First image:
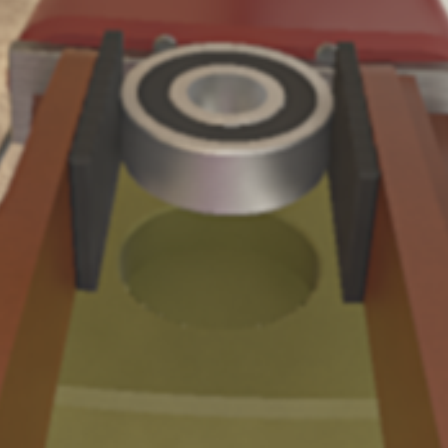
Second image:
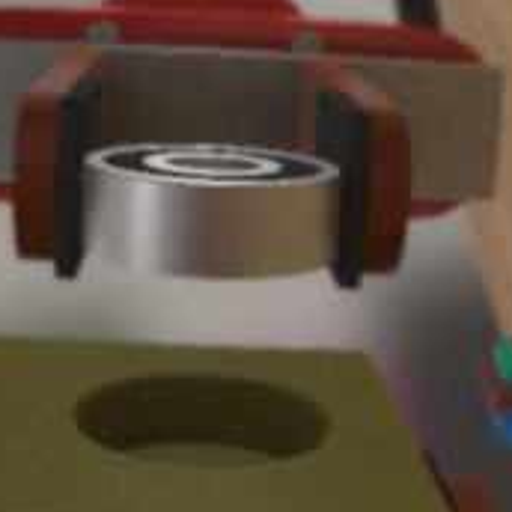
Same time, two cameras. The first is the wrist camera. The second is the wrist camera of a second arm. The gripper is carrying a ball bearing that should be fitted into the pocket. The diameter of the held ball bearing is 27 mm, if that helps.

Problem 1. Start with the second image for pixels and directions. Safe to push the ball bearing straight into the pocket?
Yes. It's lined up and straight, so guide it straight in.

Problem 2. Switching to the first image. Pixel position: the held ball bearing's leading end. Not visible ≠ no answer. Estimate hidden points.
(224, 151)

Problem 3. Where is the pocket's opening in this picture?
(219, 259)

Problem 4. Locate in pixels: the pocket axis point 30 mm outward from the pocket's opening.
(226, 78)

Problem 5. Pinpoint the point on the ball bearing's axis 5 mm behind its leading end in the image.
(226, 119)

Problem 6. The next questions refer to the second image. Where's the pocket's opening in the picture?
(202, 415)

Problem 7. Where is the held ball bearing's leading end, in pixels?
(208, 248)

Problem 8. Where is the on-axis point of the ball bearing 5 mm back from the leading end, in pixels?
(210, 201)

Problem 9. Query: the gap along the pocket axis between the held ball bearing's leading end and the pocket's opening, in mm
19 mm

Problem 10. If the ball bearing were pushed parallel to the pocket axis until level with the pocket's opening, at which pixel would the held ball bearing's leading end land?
(201, 415)

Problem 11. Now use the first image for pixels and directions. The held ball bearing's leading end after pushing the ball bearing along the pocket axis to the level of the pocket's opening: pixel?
(220, 259)

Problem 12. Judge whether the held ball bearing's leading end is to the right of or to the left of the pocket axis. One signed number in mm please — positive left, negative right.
0
